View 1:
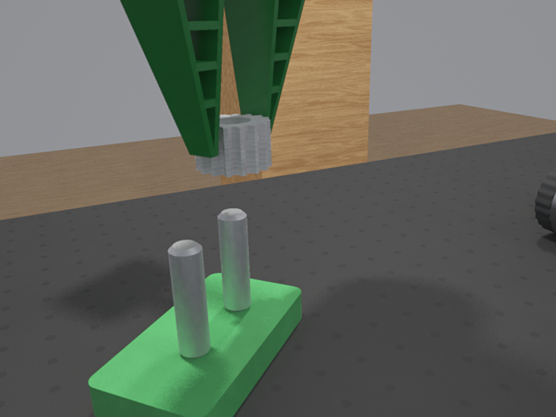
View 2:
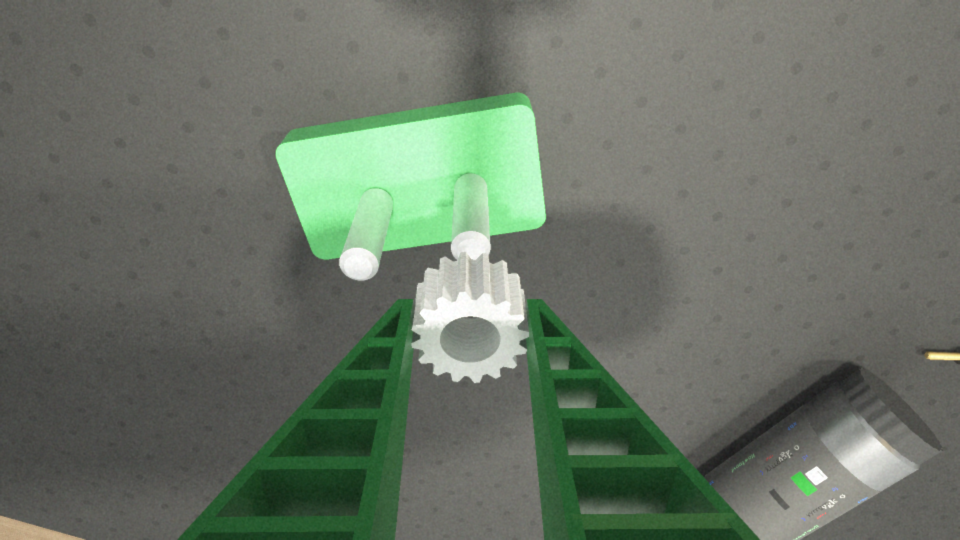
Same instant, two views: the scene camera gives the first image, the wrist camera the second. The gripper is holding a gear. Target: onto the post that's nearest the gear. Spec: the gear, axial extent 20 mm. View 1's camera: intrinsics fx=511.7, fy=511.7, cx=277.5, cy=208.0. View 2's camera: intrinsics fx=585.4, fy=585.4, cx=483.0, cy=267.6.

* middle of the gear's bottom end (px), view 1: (234, 166)
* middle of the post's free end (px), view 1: (231, 211)
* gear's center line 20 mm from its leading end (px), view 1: (231, 121)
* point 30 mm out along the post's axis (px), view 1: (227, 147)
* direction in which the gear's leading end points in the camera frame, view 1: [0.03, 0.94, 0.34]
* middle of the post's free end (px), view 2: (470, 251)
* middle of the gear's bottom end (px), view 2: (470, 297)
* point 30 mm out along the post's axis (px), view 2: (470, 305)
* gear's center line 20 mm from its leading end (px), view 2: (470, 339)
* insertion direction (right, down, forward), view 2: [-0.02, -0.55, 0.83]
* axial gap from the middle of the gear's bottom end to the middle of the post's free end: 22.0 mm
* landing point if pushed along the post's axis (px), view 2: (470, 258)
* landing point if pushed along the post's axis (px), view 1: (236, 213)
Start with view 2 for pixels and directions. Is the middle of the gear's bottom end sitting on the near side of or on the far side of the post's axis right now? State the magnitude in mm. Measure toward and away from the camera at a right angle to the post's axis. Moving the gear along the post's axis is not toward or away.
far side, 3.0 mm
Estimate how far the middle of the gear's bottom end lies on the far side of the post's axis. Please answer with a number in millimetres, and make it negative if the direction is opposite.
3.0
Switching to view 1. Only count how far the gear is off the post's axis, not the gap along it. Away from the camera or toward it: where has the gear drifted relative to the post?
Toward it
